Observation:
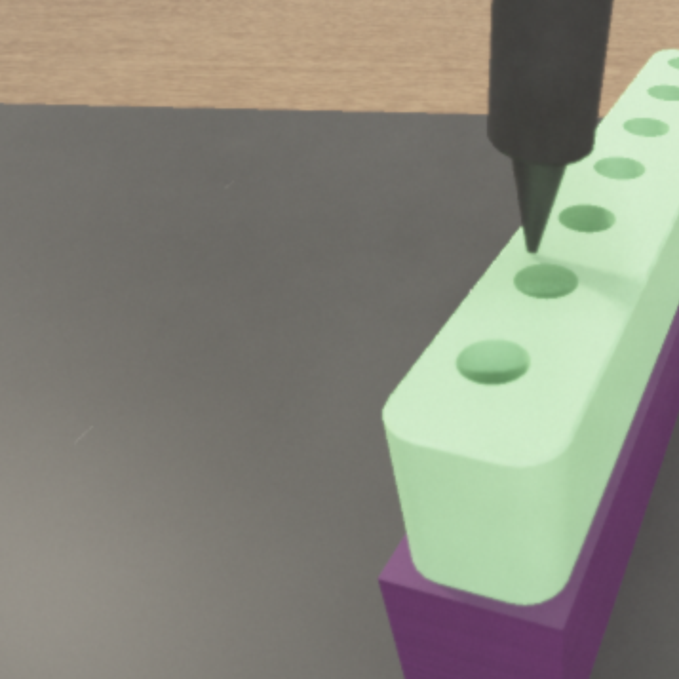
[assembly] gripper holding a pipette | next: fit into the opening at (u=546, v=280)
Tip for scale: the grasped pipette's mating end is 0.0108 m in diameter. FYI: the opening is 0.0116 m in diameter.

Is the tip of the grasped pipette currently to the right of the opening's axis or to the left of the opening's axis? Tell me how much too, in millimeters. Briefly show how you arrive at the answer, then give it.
Bottom at x=531, y=250, opening at x=546, y=280
Gap along the axis ≈ 1.0 mm
Pushed straight in, it lands at x=532, y=255
Its miss has a component of 13.7 px to the left
Scale that way ≈ 5.52 px/mm
Offset = 13.7 / 5.52 = 2.5 mm
So: Left, 2.5 mm
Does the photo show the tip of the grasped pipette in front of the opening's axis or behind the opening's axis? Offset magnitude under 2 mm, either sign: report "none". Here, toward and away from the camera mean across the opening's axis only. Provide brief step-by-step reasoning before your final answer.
Bottom at x=531, y=250, opening at x=546, y=280
Gap along the axis ≈ 1.0 mm
Pushed straight in, it lands at x=532, y=255
Its miss has a component of 25.1 px away from the viewer
Scale that way ≈ 2.92 px/mm
Offset = 25.1 / 2.92 = 8.6 mm
So: Behind
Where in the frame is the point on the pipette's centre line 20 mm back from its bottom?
x=540, y=144
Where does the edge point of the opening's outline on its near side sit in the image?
x=546, y=299
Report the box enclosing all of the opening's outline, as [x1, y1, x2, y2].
[513, 263, 578, 299]
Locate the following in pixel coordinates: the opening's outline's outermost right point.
x=578, y=281
